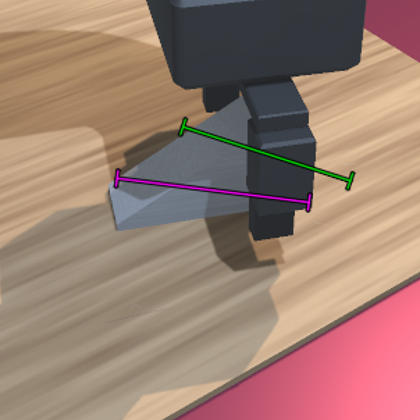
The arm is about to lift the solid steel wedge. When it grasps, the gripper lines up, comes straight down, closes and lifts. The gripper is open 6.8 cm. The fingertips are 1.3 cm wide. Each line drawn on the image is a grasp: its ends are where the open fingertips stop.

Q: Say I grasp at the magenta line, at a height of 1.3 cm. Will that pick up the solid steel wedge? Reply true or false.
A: false
